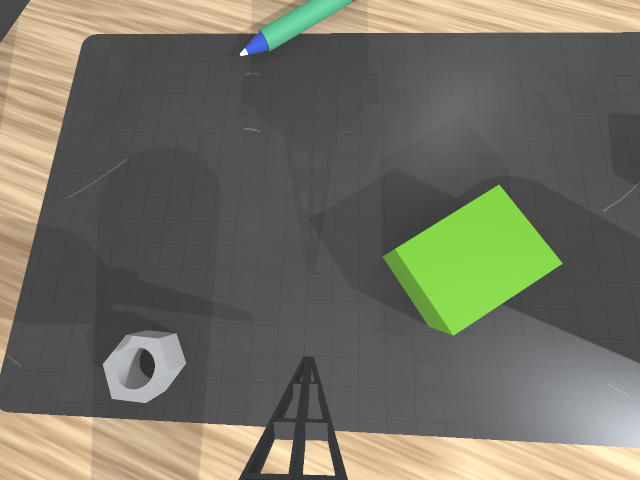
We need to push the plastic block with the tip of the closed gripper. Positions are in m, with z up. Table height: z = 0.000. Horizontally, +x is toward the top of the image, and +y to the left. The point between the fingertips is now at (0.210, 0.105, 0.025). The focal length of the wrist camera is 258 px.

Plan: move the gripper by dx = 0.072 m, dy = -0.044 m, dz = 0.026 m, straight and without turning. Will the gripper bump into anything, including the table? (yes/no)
no

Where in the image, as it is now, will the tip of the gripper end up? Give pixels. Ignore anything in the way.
(403, 203)

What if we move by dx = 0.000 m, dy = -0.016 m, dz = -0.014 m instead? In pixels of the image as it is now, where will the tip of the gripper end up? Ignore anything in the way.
(339, 353)

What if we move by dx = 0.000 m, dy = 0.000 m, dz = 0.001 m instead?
(308, 360)

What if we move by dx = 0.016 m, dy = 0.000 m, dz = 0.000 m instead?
(308, 327)

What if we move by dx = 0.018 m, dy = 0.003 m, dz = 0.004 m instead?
(301, 324)

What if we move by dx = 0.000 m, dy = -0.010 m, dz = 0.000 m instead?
(329, 360)
